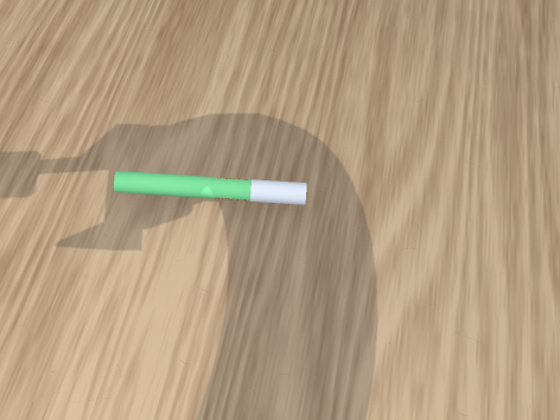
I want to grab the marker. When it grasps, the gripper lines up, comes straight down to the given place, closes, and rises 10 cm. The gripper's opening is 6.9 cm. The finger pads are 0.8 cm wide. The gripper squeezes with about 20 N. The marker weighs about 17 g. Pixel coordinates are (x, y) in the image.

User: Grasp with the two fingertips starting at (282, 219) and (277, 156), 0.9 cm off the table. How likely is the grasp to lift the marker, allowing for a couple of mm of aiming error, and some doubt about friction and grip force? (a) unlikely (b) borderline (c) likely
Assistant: b
